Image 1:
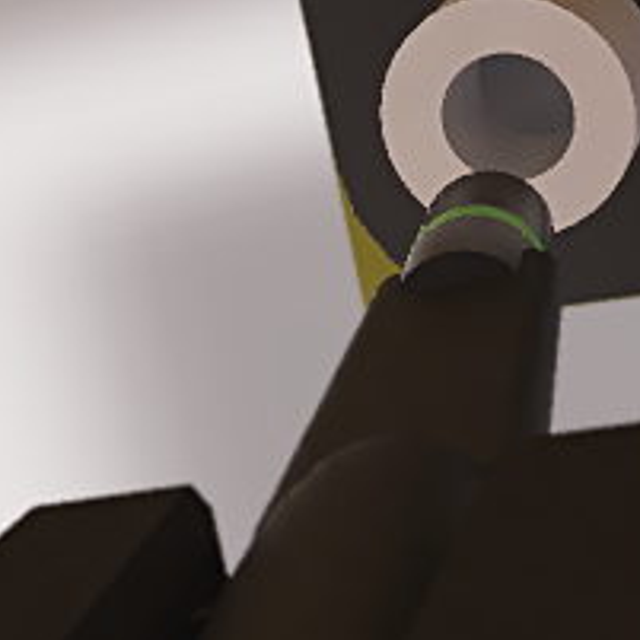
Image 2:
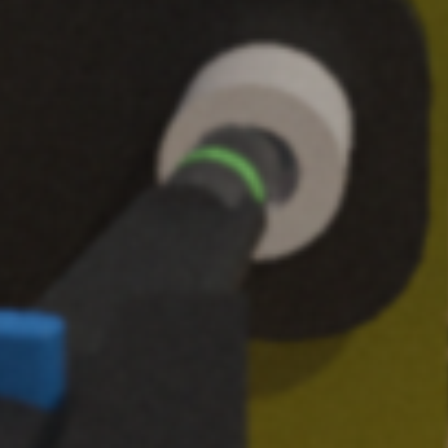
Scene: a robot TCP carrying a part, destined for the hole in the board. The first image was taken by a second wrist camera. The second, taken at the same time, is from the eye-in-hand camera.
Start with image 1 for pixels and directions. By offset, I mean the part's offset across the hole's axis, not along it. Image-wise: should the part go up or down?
Up
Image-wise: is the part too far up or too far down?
Too far down
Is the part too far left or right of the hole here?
right
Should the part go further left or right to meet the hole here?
left
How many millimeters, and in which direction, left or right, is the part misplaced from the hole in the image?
1 mm, right
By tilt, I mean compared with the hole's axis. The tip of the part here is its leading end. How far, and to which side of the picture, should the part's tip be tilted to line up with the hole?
8° to the right
